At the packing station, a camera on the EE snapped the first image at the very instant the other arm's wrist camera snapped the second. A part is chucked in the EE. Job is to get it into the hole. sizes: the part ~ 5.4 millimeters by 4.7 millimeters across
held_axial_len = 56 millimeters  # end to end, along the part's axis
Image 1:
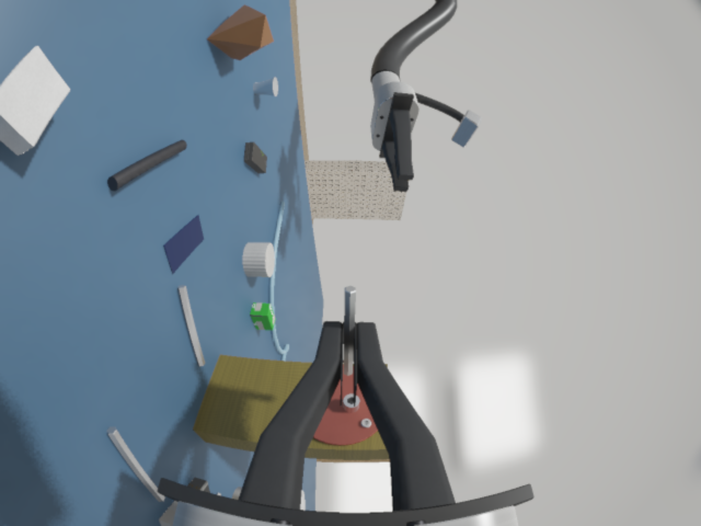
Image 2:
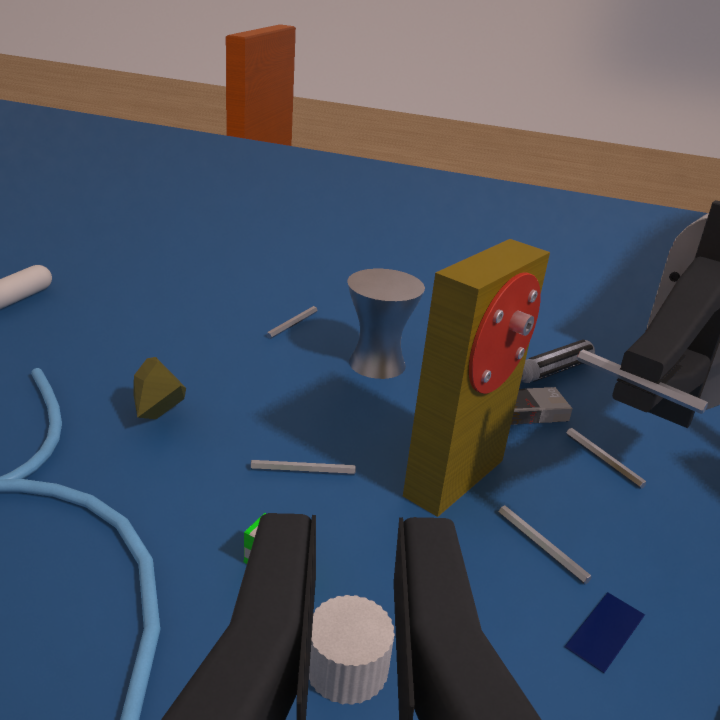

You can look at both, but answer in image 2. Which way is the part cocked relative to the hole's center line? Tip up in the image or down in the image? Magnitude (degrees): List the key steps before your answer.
Tip at (579, 354)
50 mm back along its center line: (691, 402)
If it were straight, that would be at (693, 400)
The difference has a component of 2.3 px down in the image
At about 2.49 px/mm, that's 2.3 / 2.49 = 0.9 mm
Its back end leans asin(0.9 / 50) = 1° that way, so its tip points up in the image
=> up, 1 degree
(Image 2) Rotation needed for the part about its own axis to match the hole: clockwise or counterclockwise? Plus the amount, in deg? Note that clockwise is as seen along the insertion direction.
Can't tell exactly from this view: probably between 21 degrees clockwise and 12 degrees counterclockwise. I'd look again from closer, or from another side.
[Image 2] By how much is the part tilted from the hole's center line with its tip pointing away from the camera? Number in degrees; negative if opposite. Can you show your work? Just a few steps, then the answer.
If it were straight, the part would be seen about 74° from end-on
It's seen about 71° from end-on
Its back end leans 74 - 71 = 3° toward the camera, so its tip points away from the camera
=> 3
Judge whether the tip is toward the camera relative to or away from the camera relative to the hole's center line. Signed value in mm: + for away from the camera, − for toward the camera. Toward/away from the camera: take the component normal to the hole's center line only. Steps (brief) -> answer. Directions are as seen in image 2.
Image 2: tip at (579, 354), hole at (528, 325)
Image 1: tip at (347, 372), hole at (351, 400)
Let g be the gap along the axis, d the offset away from image 2's camera, and s the offset downward in image 2
s ≈ 3.5 mm
In image 2 it looks 25.3 mm out along the axis: 0.94 g + 0.35 d = 25.3
In image 1 it looks 15.4 mm out along the axis: 0.48 g - 0.79 d + 0.38 s = 15.4
Solving: g = 27.4 mm, d = -1.2 mm
=> -1.2
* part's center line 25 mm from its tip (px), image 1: (348, 340)
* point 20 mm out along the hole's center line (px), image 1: (352, 383)
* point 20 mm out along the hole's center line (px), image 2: (568, 341)
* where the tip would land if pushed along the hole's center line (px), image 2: (525, 332)
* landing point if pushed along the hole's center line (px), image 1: (347, 397)
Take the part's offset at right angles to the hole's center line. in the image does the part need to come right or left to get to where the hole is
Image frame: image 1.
right
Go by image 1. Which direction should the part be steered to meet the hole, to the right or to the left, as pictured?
It should be steered to the right.
